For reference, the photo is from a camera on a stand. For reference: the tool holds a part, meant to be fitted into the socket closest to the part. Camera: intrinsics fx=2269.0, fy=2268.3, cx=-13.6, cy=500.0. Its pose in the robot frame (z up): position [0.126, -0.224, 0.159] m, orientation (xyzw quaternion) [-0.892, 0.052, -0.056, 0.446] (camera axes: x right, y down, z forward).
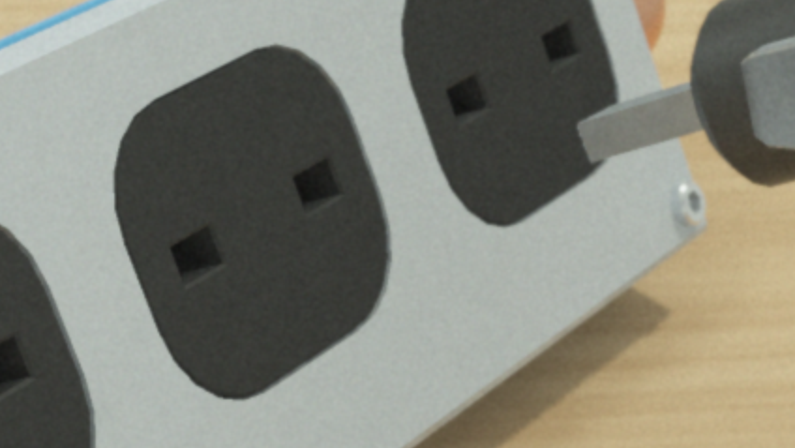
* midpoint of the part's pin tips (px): [659, 101]
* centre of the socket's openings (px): [260, 219]
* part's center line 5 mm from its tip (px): [701, 89]
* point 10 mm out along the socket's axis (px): [331, 201]
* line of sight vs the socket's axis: 49°
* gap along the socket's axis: 39 mm
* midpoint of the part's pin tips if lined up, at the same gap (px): [561, 142]
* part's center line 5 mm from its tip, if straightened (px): [704, 90]
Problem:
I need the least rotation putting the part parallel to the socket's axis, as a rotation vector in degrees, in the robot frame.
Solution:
[1, 3, 3]
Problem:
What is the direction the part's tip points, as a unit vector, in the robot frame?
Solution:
[-0.46, 0.65, -0.60]
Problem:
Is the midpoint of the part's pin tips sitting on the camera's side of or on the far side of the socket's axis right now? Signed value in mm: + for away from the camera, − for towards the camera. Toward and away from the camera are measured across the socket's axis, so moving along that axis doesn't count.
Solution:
18
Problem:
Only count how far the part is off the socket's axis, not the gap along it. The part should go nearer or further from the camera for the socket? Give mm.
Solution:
Nearer, 18 mm.
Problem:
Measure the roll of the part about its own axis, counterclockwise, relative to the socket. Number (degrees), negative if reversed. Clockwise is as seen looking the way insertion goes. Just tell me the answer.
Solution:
-2
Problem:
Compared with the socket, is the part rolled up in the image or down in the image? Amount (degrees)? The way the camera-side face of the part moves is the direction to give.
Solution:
up, 2°
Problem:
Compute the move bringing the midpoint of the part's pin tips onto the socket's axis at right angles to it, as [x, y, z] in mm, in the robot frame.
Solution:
[-14.8, -11.1, 1.6]
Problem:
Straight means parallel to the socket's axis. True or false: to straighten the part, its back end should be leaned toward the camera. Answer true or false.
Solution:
false
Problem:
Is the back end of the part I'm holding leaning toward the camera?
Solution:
Yes.
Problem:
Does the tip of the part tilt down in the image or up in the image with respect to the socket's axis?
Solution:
down
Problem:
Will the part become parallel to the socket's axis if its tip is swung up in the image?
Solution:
yes
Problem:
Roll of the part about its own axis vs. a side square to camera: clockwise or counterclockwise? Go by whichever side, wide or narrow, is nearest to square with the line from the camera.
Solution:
counterclockwise
